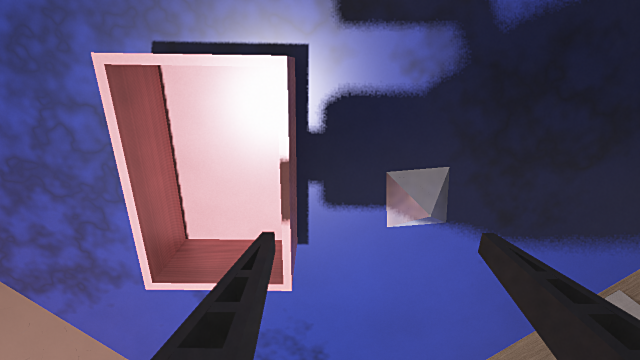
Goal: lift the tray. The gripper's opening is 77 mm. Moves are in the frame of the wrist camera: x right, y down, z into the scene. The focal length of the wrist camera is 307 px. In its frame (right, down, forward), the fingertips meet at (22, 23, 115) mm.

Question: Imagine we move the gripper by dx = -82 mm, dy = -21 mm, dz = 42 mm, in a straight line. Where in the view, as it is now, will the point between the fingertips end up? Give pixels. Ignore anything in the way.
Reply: (202, 183)

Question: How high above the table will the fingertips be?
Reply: 25 mm

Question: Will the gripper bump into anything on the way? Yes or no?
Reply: Yes
